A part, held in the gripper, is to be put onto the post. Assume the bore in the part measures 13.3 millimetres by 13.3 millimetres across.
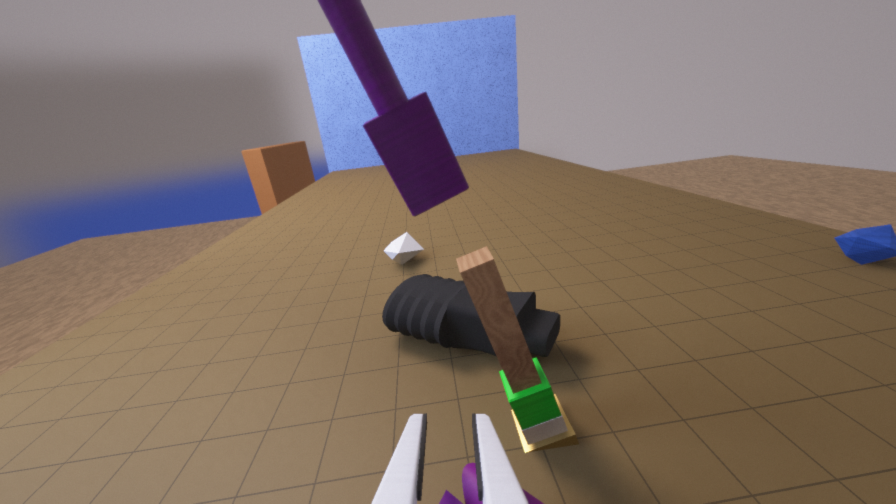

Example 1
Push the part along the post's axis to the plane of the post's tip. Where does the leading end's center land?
(474, 282)
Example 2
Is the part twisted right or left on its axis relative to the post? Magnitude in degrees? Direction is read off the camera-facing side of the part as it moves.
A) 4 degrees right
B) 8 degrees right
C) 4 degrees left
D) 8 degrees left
A
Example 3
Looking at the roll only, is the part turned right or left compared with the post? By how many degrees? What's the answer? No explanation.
right, 4 degrees
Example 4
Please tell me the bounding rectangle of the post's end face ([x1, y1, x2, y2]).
[456, 246, 493, 272]
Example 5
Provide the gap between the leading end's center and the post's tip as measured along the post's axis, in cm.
2.96 cm
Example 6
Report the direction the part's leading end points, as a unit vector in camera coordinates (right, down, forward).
[0.42, 0.80, 0.43]
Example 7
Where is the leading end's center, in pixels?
(437, 195)
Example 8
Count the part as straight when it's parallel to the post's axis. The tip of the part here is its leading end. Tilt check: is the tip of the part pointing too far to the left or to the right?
right
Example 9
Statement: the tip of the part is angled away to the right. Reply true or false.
true
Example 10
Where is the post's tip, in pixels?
(473, 258)
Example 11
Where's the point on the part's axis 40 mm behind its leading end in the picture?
(359, 41)
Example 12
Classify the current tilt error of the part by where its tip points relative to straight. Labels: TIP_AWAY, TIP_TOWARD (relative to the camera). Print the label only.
TIP_AWAY
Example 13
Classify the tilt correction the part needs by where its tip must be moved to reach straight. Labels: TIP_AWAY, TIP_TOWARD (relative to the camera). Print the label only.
TIP_TOWARD
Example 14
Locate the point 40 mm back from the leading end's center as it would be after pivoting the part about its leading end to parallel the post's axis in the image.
(370, 39)
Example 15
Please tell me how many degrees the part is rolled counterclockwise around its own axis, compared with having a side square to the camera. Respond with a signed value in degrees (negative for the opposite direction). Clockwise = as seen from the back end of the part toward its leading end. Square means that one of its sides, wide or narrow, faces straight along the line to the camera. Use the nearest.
+1
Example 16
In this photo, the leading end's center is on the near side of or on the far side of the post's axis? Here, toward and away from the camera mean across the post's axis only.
near side
